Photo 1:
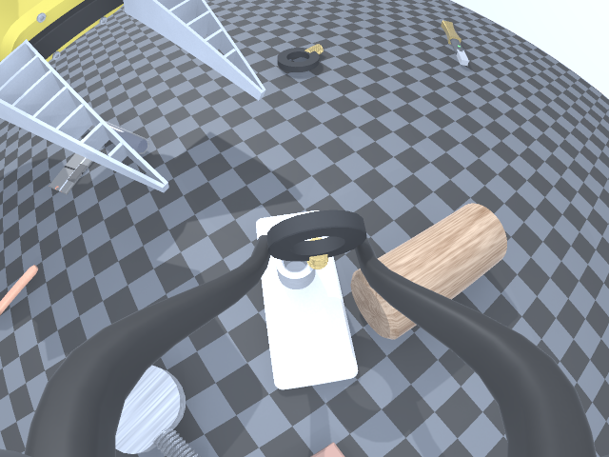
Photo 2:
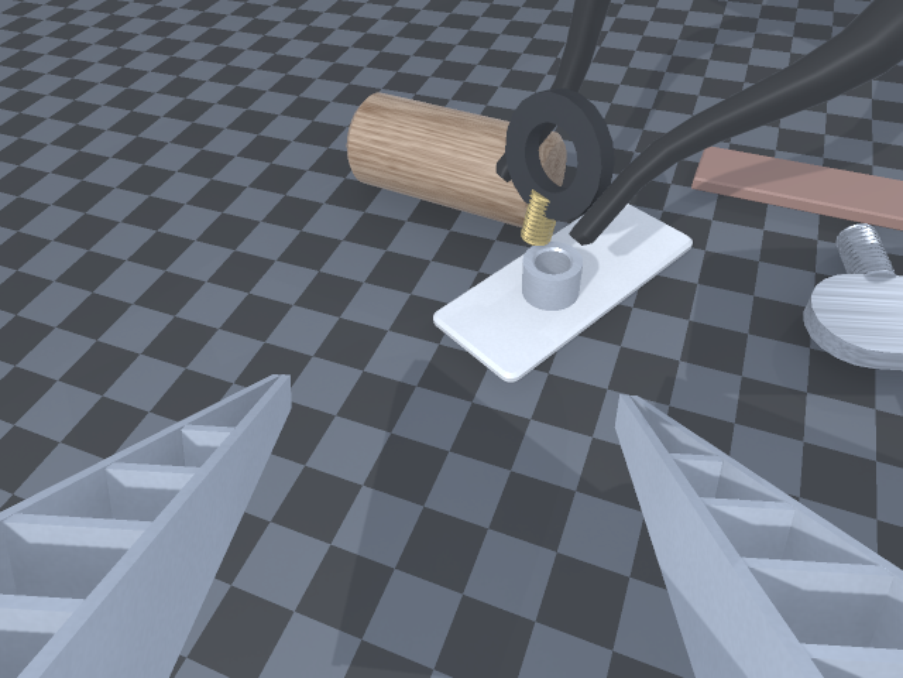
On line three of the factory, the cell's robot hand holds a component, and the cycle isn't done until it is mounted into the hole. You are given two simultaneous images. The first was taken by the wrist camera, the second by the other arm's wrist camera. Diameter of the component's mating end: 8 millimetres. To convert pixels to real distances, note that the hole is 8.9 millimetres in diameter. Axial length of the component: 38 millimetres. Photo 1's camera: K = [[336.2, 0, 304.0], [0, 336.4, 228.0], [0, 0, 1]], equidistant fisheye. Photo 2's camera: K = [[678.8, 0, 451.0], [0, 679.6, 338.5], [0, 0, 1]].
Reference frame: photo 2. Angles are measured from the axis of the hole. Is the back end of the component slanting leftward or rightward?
It slants rightward.
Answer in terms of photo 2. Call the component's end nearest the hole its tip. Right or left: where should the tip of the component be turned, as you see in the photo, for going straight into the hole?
right
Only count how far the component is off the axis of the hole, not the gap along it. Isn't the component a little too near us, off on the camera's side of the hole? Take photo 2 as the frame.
No
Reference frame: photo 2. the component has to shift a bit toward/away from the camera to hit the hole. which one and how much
toward, 7 mm
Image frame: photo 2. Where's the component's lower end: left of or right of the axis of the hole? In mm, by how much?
5 mm left
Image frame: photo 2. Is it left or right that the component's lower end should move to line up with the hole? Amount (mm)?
5 mm right
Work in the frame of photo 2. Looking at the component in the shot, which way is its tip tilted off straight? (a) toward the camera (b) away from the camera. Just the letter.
a
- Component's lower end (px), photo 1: (317, 259)
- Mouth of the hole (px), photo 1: (295, 260)
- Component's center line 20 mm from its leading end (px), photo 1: (316, 242)
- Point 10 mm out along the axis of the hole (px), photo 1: (294, 246)
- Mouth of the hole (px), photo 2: (552, 260)
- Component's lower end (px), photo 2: (535, 237)
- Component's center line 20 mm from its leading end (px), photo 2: (554, 167)
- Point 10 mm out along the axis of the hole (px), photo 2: (555, 229)
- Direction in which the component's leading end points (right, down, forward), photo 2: [-0.13, 0.72, 0.68]
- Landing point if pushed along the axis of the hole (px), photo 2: (535, 242)
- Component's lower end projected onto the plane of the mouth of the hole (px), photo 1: (317, 261)
